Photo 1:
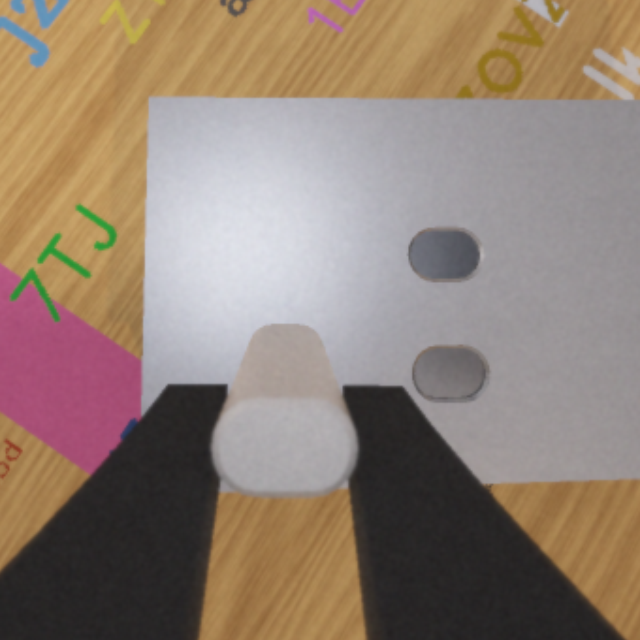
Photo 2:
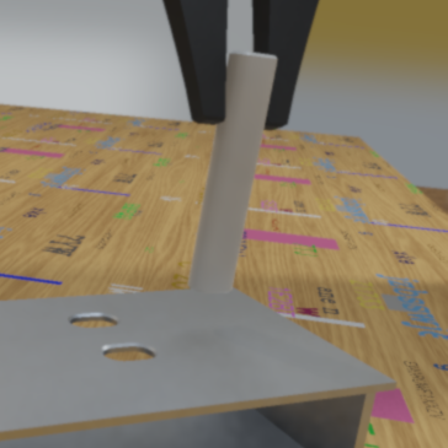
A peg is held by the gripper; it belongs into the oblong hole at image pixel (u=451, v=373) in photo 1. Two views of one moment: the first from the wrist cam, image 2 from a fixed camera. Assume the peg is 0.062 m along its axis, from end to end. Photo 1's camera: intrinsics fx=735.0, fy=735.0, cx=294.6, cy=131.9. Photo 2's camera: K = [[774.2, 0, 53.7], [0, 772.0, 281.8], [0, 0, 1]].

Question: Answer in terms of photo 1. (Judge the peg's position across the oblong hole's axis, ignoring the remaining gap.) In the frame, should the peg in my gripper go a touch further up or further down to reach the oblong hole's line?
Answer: down
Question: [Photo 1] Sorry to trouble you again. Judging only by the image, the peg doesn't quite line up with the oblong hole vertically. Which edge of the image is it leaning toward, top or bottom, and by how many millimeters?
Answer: Top, 5.9 mm
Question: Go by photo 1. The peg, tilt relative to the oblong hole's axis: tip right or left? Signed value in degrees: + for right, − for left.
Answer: +3
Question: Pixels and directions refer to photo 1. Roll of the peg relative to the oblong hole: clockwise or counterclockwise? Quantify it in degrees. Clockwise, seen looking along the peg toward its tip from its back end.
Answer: 1° clockwise
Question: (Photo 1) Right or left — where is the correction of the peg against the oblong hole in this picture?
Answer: Right
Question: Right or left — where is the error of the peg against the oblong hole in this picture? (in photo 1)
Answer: Left
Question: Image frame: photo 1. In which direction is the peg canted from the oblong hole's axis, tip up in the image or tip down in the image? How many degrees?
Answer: 0°
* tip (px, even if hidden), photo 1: (285,348)
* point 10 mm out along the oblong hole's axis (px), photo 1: (467,383)
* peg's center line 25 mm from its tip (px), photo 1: (285,374)
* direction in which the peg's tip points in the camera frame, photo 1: [-0.01, 0.15, 0.99]
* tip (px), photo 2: (209,289)
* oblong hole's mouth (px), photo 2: (94,320)
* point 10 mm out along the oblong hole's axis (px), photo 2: (97,285)
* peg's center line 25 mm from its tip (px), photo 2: (226,199)
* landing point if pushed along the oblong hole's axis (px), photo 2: (205,320)
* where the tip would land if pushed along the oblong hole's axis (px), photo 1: (282,341)
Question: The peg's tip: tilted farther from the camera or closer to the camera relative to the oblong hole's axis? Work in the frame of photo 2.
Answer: closer
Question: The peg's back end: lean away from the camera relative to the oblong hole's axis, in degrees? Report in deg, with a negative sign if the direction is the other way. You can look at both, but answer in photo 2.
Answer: +2
